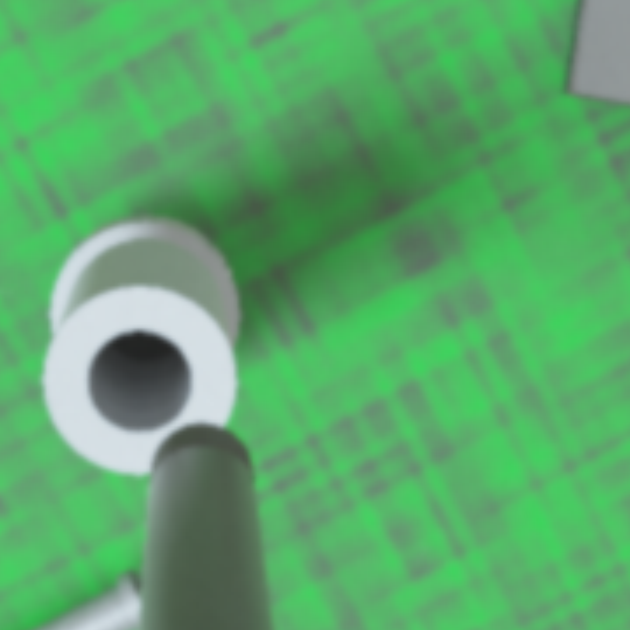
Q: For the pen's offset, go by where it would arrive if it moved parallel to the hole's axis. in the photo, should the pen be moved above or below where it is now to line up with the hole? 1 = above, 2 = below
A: 1
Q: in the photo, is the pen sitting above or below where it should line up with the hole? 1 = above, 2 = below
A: 2
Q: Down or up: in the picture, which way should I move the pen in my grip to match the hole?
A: up
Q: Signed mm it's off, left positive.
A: -6.5 mm
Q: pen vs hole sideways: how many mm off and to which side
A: 6.5 mm, right
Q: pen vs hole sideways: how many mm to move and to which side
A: 6.5 mm, left
